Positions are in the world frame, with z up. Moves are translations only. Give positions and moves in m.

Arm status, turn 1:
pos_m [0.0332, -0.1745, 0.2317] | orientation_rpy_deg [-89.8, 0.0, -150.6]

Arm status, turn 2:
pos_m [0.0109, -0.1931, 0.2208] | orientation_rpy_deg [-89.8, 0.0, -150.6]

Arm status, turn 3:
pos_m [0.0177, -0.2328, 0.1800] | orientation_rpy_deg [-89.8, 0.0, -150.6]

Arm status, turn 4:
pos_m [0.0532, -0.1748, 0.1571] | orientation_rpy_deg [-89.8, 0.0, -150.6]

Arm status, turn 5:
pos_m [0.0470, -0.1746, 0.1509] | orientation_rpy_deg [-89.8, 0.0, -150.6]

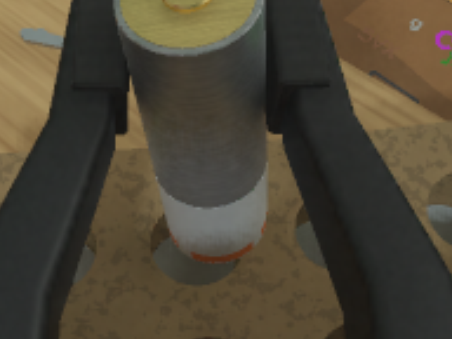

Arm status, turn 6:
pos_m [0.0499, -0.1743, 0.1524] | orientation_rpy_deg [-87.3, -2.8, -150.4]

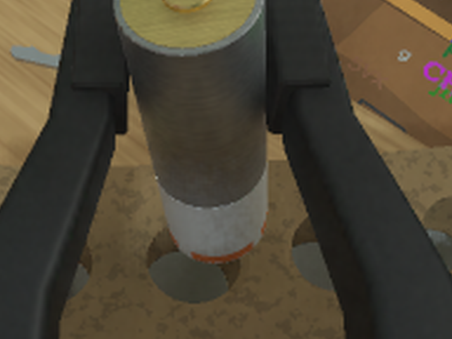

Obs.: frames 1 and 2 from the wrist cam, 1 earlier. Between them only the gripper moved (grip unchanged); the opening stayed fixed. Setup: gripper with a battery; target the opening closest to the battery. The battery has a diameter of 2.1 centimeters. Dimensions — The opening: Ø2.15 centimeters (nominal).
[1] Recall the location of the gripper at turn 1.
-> [0.0332, -0.1745, 0.2317]
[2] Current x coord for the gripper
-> 0.0499 m
